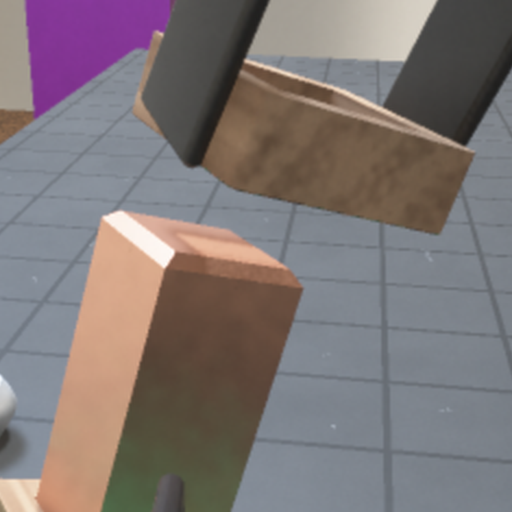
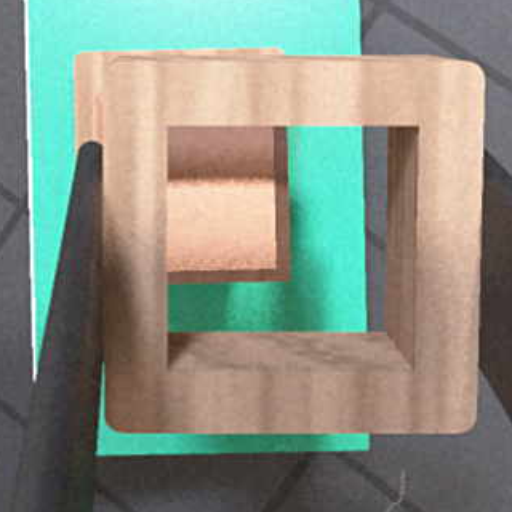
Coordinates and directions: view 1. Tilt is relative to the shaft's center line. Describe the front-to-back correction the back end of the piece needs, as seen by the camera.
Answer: Leaning away from the camera

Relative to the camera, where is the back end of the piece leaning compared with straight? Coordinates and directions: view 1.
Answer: Toward the camera

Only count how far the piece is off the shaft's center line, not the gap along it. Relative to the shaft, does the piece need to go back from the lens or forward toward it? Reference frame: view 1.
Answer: Forward toward the lens, 3 mm.

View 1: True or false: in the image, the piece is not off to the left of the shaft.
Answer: True

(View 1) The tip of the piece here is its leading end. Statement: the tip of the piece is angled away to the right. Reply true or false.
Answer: false

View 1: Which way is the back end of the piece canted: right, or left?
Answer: It's canted right.

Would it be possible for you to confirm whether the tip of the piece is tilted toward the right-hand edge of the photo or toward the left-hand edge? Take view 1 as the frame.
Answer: It is tilted toward the left-hand edge.
